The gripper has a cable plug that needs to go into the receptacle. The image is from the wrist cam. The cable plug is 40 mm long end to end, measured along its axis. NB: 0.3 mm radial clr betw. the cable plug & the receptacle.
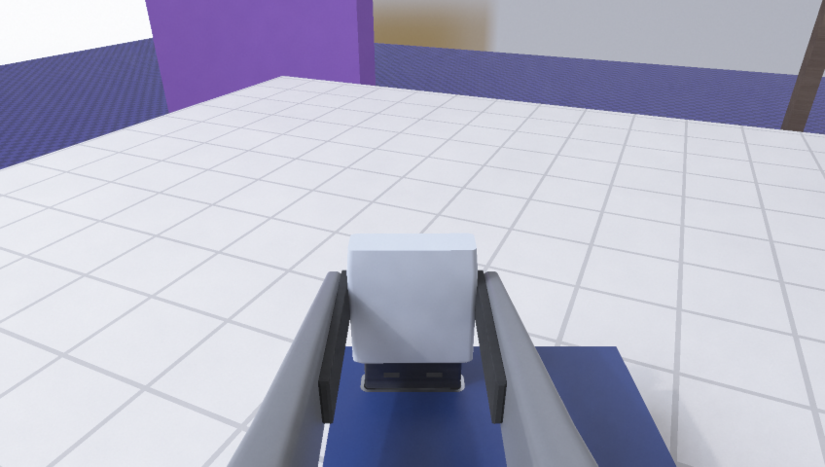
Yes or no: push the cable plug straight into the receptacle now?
Yes. It's lined up and straight, so guide it straight in.

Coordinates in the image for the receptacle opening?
x=412, y=382

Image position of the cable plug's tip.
x=413, y=382

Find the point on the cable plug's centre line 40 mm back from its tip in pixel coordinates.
x=412, y=242

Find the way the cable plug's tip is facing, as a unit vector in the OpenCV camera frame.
[0.01, 0.88, 0.47]

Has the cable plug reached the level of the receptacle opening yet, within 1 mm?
Yes

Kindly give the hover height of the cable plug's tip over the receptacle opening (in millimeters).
0.2 mm

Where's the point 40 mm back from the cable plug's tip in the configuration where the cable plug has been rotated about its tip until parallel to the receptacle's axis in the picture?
x=412, y=243

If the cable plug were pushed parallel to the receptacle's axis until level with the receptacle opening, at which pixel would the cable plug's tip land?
x=413, y=382

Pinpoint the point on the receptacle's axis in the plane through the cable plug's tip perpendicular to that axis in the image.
x=412, y=381
